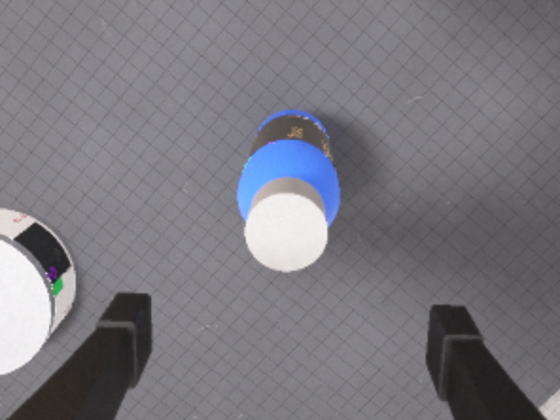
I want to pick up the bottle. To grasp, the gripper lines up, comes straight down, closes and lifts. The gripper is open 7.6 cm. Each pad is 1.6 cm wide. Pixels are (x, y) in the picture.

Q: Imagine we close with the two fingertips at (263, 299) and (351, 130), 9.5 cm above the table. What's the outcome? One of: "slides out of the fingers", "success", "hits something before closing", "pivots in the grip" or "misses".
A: success
